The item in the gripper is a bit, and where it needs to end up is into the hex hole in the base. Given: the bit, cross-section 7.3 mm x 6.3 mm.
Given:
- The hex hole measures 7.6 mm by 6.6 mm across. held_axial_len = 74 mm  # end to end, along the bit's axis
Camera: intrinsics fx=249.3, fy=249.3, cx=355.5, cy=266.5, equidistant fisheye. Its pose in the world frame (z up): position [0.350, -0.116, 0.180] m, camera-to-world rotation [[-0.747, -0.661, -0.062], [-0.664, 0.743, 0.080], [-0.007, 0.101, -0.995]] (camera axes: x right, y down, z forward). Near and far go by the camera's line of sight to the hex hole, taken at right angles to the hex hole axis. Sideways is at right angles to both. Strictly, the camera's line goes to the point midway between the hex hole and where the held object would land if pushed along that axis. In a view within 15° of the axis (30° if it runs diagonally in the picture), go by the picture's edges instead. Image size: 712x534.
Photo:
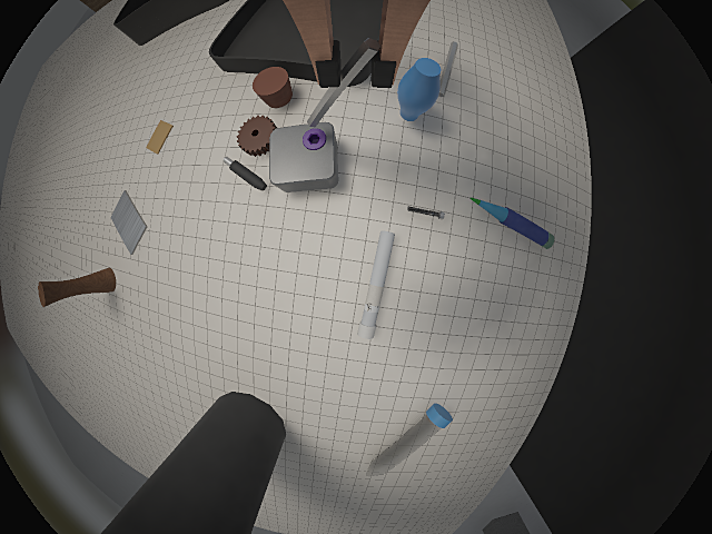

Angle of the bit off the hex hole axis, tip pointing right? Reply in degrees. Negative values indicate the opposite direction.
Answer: -24

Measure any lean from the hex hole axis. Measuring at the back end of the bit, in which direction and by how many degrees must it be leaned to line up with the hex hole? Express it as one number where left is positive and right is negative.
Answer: +24°

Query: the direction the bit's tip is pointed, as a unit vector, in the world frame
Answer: [0.33, 0.30, -0.90]

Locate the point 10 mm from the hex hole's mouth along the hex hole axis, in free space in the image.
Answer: (311, 132)

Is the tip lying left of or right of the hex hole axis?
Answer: right

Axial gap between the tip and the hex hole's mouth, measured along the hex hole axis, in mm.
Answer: 13.9 mm

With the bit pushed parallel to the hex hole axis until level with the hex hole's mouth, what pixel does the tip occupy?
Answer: (315, 131)

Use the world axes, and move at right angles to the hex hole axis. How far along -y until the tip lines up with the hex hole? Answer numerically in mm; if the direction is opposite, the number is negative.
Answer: -4.4

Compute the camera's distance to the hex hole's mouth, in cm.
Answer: 16.9 cm

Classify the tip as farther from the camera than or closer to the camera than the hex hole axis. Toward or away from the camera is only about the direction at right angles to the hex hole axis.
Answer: farther

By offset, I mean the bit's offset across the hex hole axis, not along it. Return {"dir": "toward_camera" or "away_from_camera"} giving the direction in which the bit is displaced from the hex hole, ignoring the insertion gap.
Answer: {"dir": "away_from_camera"}

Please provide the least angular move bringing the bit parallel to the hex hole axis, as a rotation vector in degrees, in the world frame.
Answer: [-18, 19, 0]

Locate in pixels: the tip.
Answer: (312, 122)

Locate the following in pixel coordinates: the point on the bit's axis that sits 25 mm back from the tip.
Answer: (326, 102)

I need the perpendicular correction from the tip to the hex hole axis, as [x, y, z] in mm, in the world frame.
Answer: [-2.5, 4.4, 0.0]

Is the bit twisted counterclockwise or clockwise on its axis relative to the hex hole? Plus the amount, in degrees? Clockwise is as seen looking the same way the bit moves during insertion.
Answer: 3 degrees clockwise

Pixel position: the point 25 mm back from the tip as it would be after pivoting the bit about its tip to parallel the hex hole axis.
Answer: (304, 102)

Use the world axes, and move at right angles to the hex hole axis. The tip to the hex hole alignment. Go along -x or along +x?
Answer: -x
